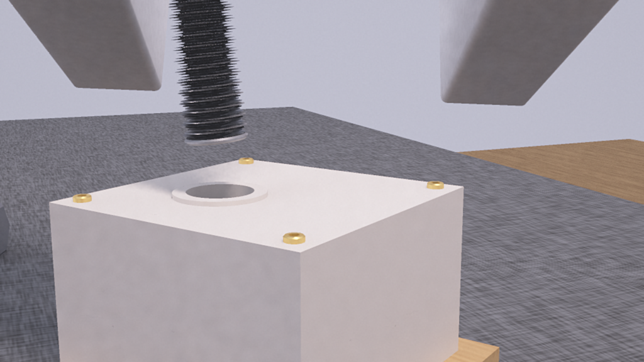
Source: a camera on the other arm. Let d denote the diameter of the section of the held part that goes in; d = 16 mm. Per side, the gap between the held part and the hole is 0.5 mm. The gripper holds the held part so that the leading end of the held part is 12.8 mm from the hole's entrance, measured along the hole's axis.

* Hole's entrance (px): (220, 191)
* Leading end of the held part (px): (216, 140)
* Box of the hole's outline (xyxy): [185, 184, 254, 198]
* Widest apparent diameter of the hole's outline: 69 px
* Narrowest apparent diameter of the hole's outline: 14 px
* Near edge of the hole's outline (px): (220, 198)
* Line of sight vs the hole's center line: 78°
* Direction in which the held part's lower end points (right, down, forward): [0.09, 0.98, 0.19]
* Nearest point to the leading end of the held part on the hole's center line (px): (218, 140)
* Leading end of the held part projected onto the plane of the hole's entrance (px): (217, 191)
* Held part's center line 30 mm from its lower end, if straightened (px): (213, 15)
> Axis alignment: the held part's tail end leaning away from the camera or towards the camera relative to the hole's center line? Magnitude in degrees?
Away, 1°
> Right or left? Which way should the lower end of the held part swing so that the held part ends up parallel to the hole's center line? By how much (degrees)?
Left, 5°
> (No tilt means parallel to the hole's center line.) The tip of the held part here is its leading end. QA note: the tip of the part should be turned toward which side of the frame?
Left
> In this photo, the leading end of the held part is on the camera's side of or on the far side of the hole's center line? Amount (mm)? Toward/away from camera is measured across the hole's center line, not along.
Camera's side, 0.8 mm
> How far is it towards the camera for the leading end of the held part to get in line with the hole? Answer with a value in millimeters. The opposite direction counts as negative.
-0.8
